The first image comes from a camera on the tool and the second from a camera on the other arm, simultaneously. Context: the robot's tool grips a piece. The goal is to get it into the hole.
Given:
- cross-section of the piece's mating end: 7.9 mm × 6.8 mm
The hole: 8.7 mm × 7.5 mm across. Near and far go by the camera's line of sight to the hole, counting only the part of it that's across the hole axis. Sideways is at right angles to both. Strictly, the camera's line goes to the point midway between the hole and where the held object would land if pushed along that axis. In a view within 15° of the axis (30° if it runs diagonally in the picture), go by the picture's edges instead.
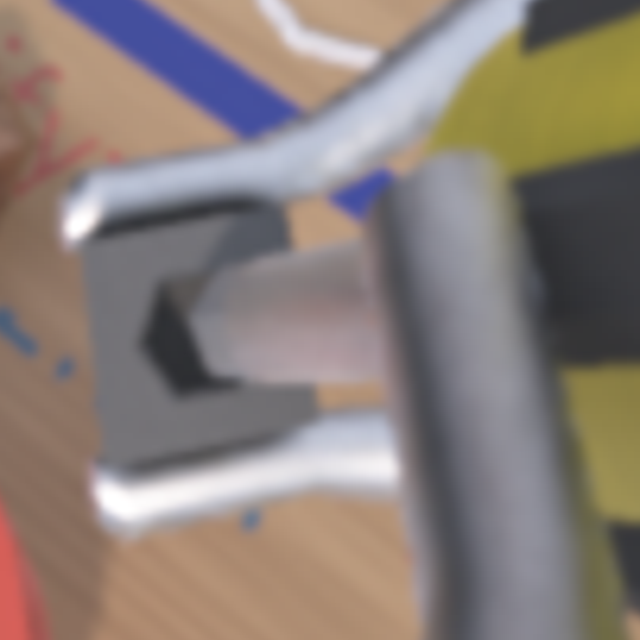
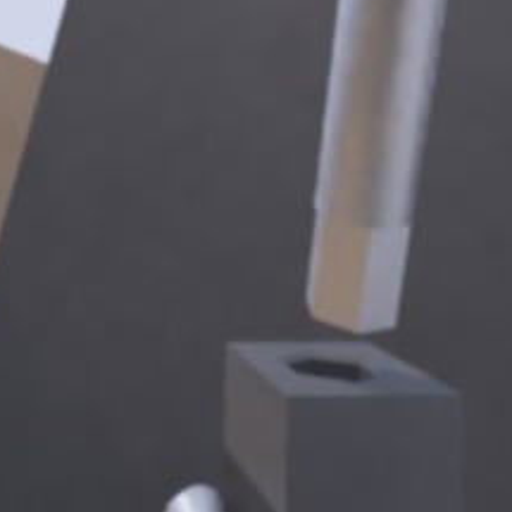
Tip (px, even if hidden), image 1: x=238, y=323
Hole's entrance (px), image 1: x=198, y=332
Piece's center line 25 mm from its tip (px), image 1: x=345, y=310
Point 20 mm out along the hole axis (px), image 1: x=199, y=337
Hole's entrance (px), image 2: x=331, y=365
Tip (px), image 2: x=348, y=316
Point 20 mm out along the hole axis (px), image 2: x=333, y=152
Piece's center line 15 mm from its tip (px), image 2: x=370, y=156
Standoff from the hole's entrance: 5.3 mm
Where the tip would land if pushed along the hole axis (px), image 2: x=347, y=375
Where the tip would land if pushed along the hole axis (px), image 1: x=236, y=322
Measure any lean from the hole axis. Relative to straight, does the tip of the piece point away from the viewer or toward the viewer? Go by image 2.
away
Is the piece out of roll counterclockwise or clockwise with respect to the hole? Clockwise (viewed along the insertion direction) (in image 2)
Clockwise
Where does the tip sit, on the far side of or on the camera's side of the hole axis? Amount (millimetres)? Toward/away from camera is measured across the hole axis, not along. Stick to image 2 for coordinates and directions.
Camera's side, 2.6 mm
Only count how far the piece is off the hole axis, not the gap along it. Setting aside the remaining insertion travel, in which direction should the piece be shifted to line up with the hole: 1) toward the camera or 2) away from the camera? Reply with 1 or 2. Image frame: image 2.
2
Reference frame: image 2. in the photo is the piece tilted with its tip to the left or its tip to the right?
left
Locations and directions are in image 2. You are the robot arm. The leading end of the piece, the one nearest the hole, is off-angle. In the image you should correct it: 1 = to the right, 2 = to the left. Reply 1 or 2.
1
